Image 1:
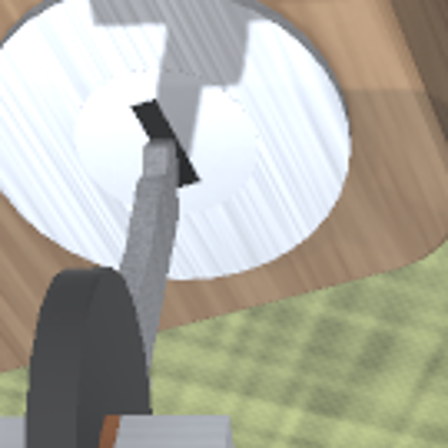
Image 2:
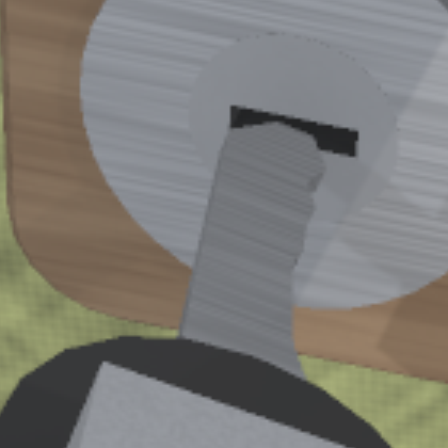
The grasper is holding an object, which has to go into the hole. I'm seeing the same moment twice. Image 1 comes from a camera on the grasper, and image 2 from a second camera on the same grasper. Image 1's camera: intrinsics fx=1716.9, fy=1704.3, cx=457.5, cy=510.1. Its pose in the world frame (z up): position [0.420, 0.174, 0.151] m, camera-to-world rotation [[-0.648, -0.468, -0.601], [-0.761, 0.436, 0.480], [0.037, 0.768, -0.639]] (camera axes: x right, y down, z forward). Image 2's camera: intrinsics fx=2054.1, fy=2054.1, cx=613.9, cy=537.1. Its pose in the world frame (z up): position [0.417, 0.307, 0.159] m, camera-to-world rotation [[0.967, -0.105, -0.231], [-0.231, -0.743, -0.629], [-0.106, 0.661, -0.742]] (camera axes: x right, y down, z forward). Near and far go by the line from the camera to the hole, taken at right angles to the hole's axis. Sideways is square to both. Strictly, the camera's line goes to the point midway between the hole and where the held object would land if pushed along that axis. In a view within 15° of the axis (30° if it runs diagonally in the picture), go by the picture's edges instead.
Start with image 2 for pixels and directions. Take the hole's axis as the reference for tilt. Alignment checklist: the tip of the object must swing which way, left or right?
right
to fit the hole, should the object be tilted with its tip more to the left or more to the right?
right
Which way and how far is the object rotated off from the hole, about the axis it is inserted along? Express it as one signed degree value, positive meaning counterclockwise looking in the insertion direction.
-17°
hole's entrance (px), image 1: [166, 144]
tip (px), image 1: [164, 154]
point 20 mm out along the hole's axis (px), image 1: [147, 316]
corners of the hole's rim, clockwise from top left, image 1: [130, 105], [155, 98], [201, 181], [177, 188]
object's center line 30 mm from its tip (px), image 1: [113, 392]
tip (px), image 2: [290, 139]
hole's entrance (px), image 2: [293, 131]
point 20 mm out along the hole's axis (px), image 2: [220, 300]
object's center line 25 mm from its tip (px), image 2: [246, 373]
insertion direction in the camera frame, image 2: [0.11, -0.66, 0.74]
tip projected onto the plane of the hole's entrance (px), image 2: [294, 130]
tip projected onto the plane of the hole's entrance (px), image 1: [165, 144]
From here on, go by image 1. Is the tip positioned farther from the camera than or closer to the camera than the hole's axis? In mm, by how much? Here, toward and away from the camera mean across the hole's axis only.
0.0 mm
